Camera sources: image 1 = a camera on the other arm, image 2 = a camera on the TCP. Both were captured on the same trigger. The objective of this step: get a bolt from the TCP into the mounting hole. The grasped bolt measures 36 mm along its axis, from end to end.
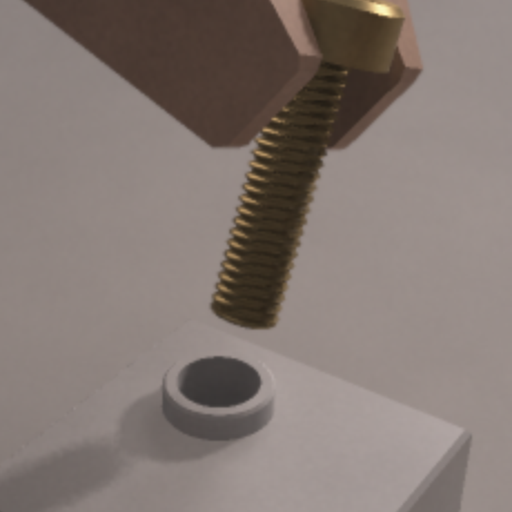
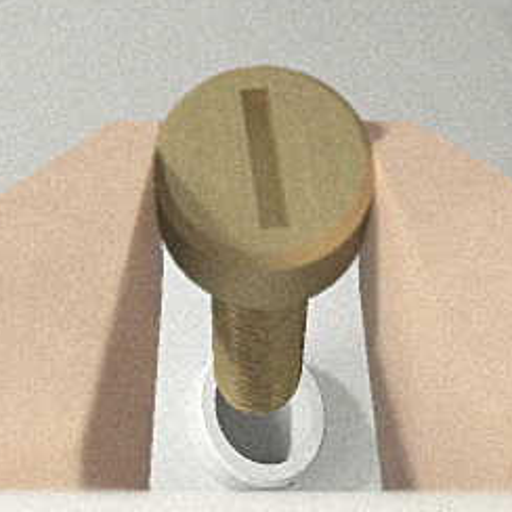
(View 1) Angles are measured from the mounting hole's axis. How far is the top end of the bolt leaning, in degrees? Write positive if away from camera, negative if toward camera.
+14°

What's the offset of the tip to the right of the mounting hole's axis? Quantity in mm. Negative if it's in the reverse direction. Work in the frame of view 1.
3

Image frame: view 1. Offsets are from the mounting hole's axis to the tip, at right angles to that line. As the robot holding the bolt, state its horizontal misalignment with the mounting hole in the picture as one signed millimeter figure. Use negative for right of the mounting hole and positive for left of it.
-3 mm

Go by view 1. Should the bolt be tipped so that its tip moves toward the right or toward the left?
Its tip should move toward the right.

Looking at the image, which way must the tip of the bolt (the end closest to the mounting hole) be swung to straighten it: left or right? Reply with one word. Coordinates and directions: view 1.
right

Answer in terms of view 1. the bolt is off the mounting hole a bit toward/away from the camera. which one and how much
away, 2 mm
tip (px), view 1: (243, 316)
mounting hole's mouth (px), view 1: (218, 381)
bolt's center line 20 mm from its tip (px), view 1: (291, 143)
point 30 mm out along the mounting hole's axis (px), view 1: (221, 138)
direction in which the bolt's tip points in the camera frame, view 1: [-0.26, 0.91, 0.33]
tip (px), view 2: (257, 368)
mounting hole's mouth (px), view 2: (263, 407)
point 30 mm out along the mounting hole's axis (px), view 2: (403, 272)
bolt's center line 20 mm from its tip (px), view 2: (260, 264)
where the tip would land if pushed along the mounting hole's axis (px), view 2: (228, 398)
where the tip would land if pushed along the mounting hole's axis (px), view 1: (241, 369)
